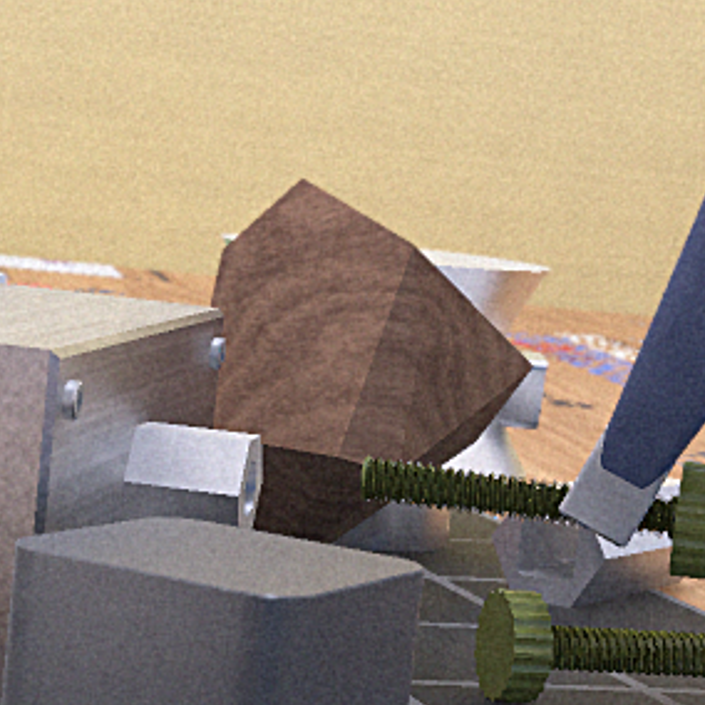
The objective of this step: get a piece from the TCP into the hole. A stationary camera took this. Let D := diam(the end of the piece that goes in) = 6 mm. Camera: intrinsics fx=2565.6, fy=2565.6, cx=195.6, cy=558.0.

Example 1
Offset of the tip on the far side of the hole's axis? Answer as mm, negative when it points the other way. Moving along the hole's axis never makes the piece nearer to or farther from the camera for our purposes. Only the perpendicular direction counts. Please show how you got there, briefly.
Tip at (363, 477), hole at (250, 488)
Gap along the axis ≈ 8.2 mm
Pushed straight in, it lands at (301, 469)
Its miss has a component of 47.8 px away from the camera
Scale that way ≈ 1.39 px/mm
Offset = 47.8 / 1.39 = 34.4 mm
Final answer: 34.4
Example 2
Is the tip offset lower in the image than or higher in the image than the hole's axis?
higher
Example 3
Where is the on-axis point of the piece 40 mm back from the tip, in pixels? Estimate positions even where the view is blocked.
(677, 518)
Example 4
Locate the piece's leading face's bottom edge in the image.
(360, 500)
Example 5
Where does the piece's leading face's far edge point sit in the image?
(367, 478)
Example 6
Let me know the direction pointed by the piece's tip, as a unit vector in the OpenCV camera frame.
[-0.97, -0.13, 0.21]
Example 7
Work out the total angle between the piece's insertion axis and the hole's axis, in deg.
1 degree
